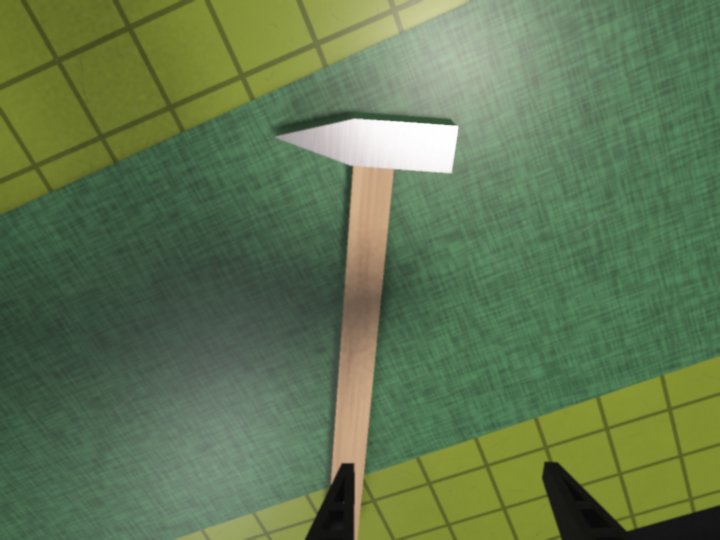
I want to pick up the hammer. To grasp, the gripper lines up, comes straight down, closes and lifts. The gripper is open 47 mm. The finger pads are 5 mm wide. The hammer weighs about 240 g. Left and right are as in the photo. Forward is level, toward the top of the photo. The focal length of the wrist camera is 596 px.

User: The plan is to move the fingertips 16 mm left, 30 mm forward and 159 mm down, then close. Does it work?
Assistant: Yes.

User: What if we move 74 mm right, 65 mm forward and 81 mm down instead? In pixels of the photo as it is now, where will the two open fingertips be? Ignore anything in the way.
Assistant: [577, 142] and [718, 142]

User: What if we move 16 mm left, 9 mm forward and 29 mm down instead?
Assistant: [298, 375] and [462, 374]

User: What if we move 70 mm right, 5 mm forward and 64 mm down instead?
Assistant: [559, 327] and [695, 326]

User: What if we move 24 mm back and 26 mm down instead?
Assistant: [355, 473] and [508, 472]

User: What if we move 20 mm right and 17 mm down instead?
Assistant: [428, 427] and [598, 426]

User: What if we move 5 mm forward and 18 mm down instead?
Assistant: [354, 410] and [526, 409]
